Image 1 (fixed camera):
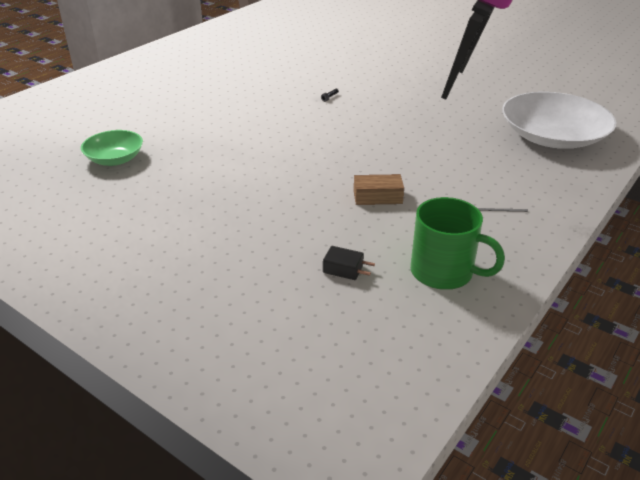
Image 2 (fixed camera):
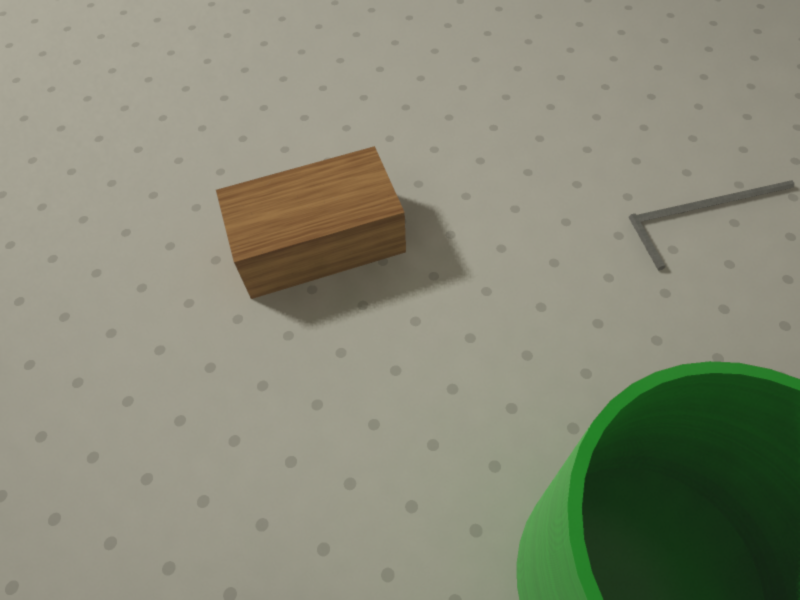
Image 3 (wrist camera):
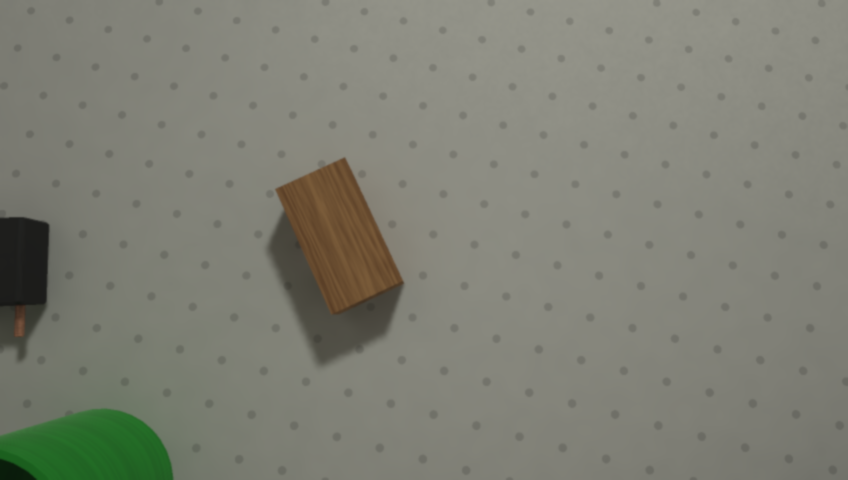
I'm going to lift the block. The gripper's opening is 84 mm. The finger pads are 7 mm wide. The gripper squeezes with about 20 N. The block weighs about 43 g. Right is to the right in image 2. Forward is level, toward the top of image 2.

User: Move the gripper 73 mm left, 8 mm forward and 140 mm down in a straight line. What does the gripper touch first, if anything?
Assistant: Nothing
